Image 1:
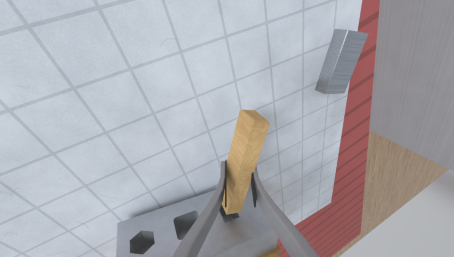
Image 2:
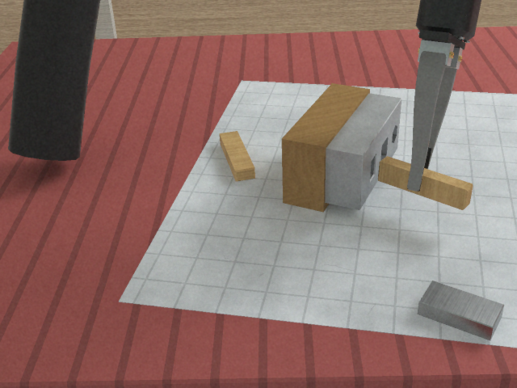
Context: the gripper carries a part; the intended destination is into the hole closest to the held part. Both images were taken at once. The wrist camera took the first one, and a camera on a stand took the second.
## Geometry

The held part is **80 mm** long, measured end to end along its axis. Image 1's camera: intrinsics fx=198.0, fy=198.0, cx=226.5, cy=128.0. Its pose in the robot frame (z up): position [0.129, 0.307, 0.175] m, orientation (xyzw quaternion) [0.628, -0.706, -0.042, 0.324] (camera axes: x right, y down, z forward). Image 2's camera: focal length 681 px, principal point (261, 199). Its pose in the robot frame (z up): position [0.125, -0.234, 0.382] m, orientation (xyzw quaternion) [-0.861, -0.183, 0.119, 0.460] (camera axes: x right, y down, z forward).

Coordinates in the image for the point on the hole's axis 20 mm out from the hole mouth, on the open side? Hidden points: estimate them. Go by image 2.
(395, 172)
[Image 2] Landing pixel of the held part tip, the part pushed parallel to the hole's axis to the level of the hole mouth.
(373, 166)
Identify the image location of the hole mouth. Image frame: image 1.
(227, 209)
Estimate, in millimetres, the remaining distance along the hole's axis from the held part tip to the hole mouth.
7.5 mm
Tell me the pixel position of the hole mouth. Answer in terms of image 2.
(373, 168)
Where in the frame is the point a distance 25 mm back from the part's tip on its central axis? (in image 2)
(407, 176)
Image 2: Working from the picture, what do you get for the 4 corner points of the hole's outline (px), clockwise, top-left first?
(375, 155), (374, 174), (370, 181), (371, 161)
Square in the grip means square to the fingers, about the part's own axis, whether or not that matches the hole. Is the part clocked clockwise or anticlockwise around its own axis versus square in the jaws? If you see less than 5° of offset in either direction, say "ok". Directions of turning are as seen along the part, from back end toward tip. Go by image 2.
anticlockwise
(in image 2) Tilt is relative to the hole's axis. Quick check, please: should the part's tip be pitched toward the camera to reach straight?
Yes
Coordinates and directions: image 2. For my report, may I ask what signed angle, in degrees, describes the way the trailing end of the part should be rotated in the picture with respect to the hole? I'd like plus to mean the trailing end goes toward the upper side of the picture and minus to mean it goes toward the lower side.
+7°
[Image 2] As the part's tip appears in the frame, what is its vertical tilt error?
Tip tilted up
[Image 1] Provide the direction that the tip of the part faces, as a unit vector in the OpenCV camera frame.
[-0.21, 0.89, 0.42]
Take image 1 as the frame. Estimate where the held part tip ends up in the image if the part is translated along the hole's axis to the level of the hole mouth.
(228, 210)
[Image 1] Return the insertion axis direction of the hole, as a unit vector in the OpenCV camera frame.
[0.00, 0.86, 0.51]
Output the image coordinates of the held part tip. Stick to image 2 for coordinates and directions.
(381, 168)
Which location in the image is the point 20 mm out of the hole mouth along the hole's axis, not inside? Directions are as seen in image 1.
(227, 192)
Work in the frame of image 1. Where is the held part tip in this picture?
(228, 204)
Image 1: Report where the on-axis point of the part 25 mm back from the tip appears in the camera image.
(235, 180)
